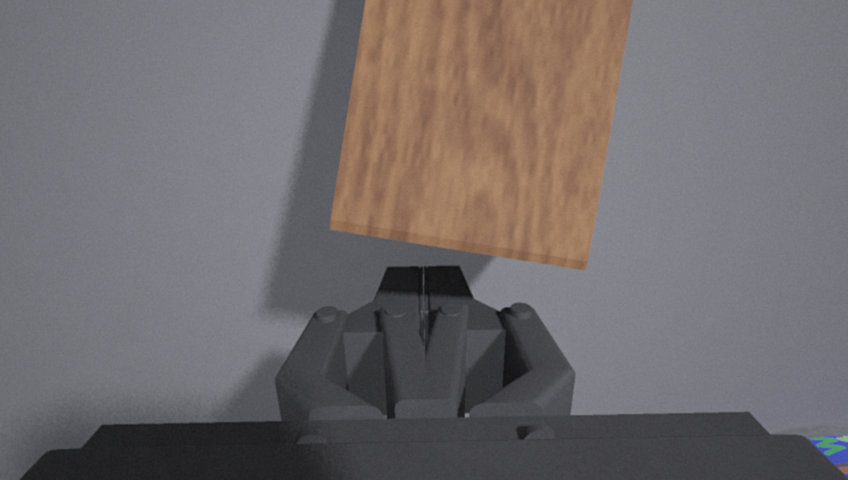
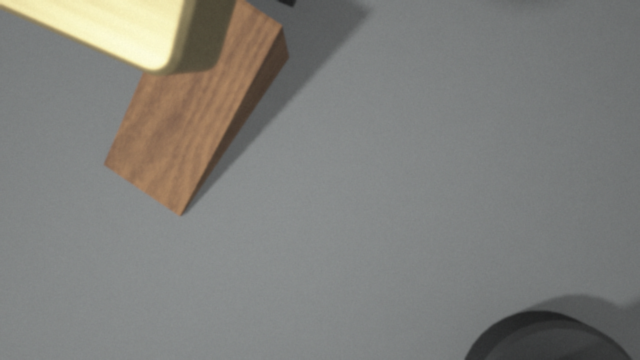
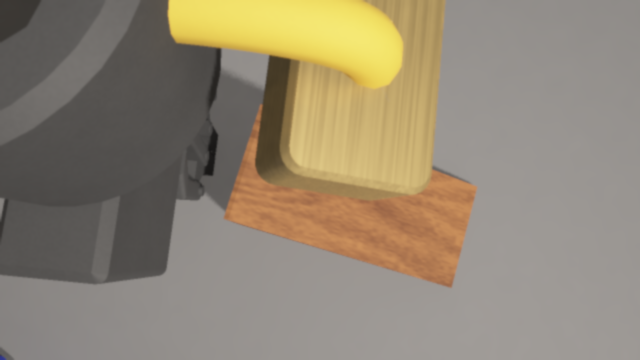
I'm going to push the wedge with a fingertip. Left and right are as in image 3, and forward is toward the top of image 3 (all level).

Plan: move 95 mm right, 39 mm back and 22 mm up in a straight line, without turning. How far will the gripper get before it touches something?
About 13 mm
